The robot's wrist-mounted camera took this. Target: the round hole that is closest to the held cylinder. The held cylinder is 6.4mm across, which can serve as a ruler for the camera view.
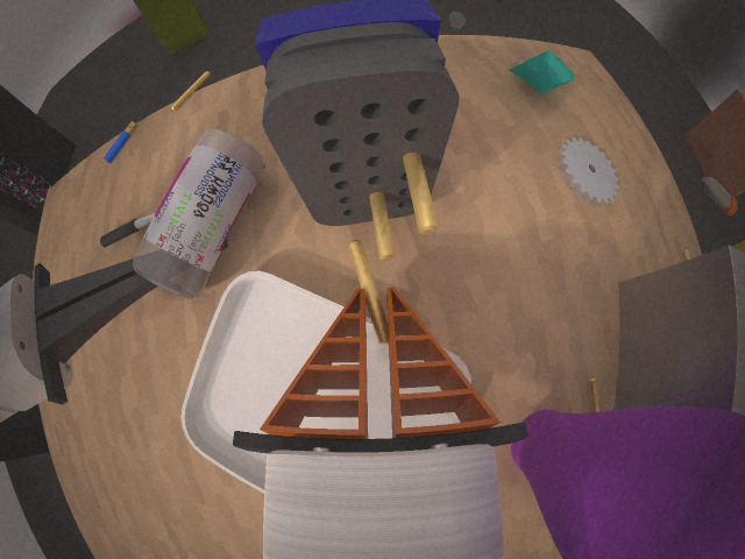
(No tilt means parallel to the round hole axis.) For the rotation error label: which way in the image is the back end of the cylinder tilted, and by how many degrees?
Right, 9°
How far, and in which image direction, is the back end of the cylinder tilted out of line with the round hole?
9° to the right
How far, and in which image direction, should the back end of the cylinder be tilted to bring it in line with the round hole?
9° to the left
